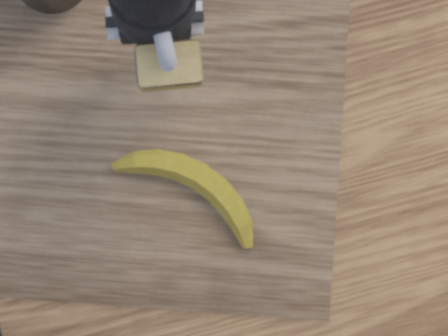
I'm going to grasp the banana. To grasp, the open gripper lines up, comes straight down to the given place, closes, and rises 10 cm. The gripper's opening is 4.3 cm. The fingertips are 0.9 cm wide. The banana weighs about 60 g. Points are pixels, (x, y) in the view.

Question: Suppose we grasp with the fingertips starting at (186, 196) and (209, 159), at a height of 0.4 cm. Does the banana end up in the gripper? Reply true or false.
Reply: true
